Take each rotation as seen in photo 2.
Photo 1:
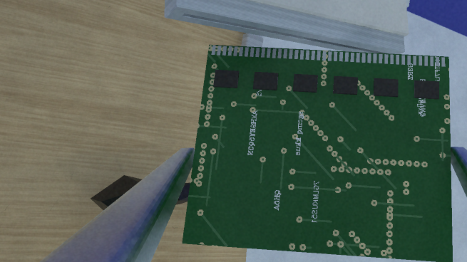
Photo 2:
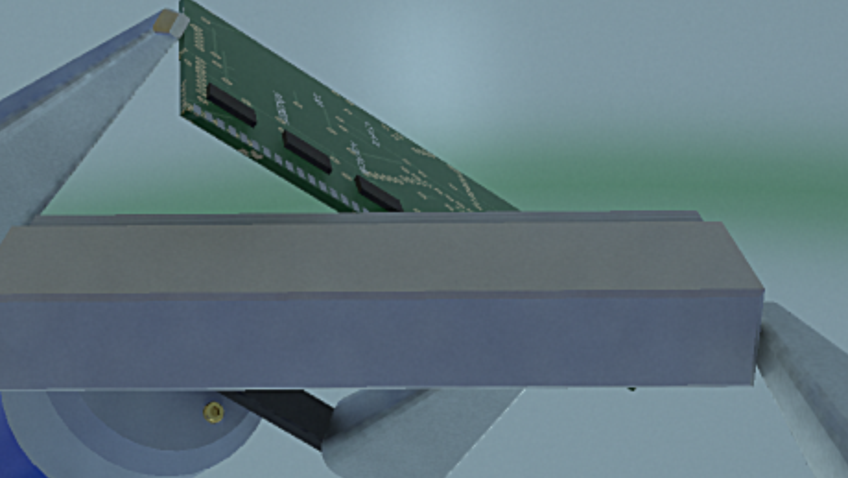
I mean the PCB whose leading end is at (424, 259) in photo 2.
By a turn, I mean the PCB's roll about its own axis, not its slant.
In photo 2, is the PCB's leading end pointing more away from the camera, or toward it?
Toward
